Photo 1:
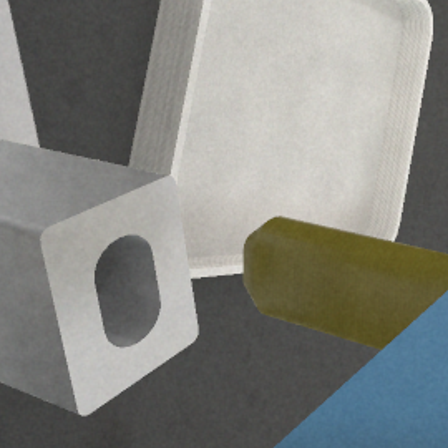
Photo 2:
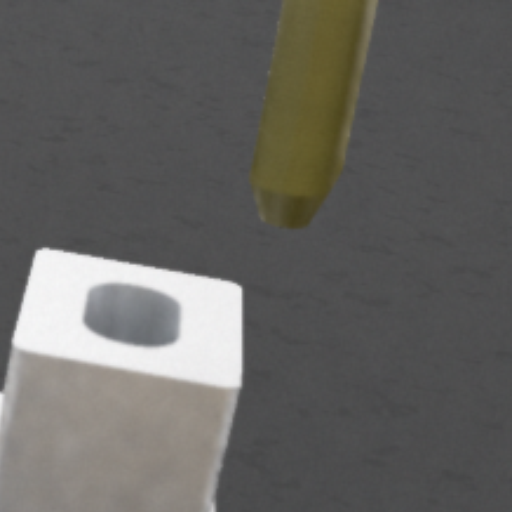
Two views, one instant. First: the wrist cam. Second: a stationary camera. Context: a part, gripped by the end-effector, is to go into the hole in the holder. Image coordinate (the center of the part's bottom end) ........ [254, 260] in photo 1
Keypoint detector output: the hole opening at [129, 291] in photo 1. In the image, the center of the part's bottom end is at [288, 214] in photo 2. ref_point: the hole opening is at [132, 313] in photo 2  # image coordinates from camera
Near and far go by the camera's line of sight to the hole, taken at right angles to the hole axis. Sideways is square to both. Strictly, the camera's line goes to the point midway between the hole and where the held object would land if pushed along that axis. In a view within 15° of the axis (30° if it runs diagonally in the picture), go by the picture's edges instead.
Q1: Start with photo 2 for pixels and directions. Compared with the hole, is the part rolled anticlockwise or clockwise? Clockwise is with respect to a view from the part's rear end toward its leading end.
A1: clockwise
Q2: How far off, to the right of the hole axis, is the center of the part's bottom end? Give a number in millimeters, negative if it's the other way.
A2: 12.5
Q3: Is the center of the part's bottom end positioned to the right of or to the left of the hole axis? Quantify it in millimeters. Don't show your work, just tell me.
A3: 12.5 mm right
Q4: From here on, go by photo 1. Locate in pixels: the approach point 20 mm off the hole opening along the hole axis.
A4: [234, 323]
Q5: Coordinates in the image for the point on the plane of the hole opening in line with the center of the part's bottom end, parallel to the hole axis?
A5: [195, 244]
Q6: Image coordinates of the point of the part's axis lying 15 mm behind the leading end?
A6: [332, 280]
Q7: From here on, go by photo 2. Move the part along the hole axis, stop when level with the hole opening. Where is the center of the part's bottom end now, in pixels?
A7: [260, 331]
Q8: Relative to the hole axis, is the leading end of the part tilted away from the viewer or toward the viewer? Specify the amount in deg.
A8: 1° toward
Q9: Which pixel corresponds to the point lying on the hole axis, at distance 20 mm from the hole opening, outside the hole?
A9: [174, 115]
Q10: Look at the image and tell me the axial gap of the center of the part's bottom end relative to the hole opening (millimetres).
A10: 12.1
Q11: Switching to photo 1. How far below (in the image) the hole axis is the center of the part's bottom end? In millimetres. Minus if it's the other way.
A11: -9.1
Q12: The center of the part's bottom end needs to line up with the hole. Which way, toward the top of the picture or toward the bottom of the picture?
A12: down
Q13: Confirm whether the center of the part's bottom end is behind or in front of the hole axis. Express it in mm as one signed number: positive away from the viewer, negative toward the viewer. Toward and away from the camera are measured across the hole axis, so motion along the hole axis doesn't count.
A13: 8.8
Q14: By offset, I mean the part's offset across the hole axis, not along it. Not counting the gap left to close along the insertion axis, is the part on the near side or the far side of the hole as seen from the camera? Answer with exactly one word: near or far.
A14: far
